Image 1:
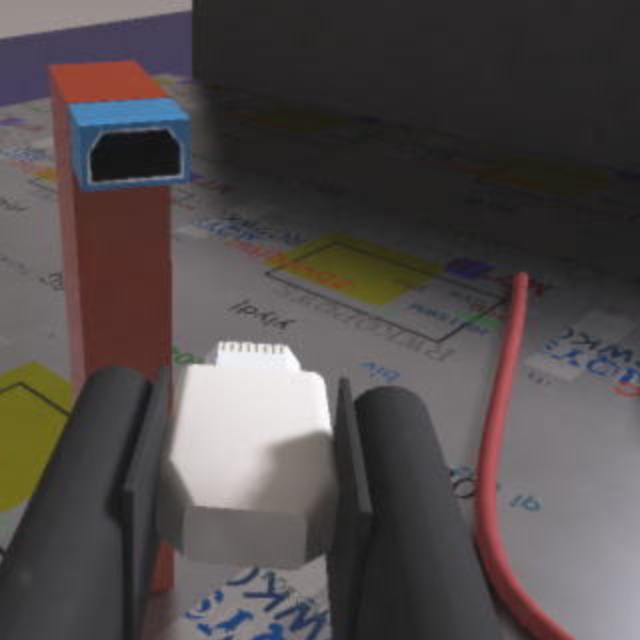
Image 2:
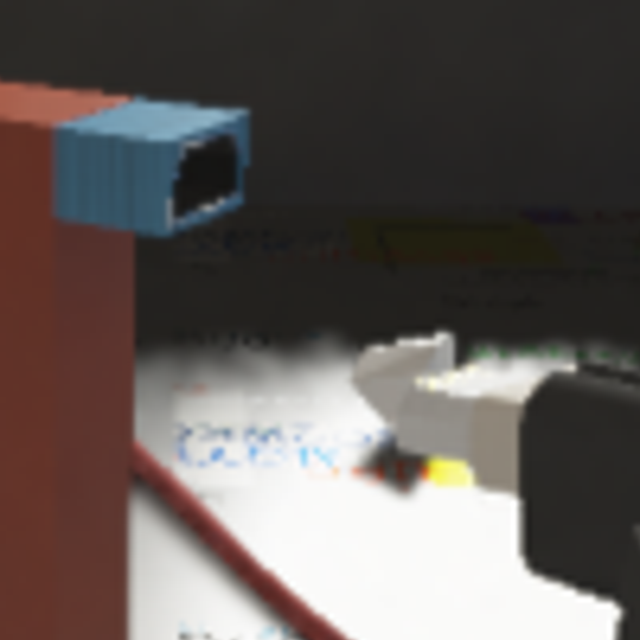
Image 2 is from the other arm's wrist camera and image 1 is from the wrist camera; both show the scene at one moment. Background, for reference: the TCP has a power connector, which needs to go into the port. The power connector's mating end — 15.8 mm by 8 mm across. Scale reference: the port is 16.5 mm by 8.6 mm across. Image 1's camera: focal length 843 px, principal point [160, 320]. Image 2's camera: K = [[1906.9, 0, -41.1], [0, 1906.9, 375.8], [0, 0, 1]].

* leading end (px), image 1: [251, 364]
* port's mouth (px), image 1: [135, 155]
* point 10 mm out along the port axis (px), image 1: [147, 172]
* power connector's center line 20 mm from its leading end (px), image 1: [249, 420]
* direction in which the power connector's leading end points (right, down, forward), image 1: [0.12, -0.36, 0.93]
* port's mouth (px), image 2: [207, 173]
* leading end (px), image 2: [439, 405]
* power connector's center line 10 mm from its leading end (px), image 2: [502, 419]
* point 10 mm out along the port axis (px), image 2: [278, 184]
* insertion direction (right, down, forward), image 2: [-0.80, -0.19, 0.57]
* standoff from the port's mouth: 26.8 mm
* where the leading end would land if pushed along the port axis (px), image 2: [252, 367]
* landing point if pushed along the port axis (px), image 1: [210, 296]
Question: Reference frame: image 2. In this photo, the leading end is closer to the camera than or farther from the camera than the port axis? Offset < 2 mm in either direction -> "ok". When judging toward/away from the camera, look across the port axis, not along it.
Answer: farther
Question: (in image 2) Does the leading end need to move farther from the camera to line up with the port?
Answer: no
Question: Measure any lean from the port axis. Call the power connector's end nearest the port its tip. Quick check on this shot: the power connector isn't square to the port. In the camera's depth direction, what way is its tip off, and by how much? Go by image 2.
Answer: Away from the camera, 20°
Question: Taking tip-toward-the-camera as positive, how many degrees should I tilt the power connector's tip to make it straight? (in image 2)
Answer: 20 degrees
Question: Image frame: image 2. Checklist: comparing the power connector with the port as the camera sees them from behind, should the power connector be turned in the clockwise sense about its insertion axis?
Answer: No
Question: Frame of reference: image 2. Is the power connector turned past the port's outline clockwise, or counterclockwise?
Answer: clockwise
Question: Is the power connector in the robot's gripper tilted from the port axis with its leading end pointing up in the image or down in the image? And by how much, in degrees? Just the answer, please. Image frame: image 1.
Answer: 6 degrees down
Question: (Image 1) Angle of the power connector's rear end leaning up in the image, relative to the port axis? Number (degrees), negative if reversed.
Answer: 6
